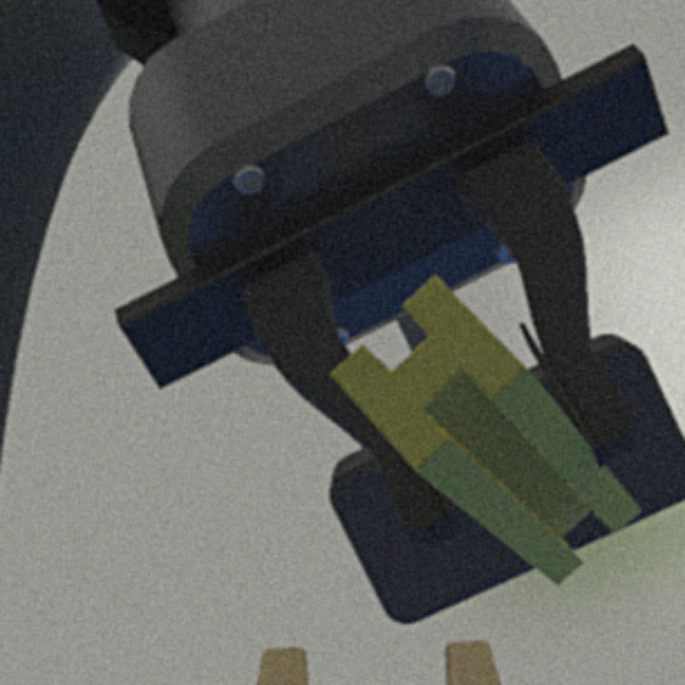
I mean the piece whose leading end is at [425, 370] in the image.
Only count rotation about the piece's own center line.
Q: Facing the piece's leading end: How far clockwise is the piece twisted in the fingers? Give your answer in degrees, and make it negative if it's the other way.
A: -15.4
